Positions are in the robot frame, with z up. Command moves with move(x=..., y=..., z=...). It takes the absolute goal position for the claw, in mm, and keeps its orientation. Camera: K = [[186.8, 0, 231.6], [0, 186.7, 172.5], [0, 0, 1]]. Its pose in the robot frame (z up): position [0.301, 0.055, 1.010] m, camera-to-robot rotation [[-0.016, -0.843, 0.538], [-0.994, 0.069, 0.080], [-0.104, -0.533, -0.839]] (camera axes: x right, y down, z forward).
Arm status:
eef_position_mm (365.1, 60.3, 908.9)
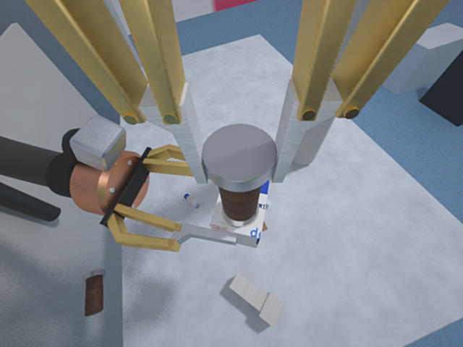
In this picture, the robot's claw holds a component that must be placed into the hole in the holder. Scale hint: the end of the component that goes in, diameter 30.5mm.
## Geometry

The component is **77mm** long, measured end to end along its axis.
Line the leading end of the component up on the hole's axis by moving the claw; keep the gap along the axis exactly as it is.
move(x=365.1, y=60.3, z=908.9)
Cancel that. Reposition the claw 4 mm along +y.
move(x=365.1, y=64.3, z=908.9)
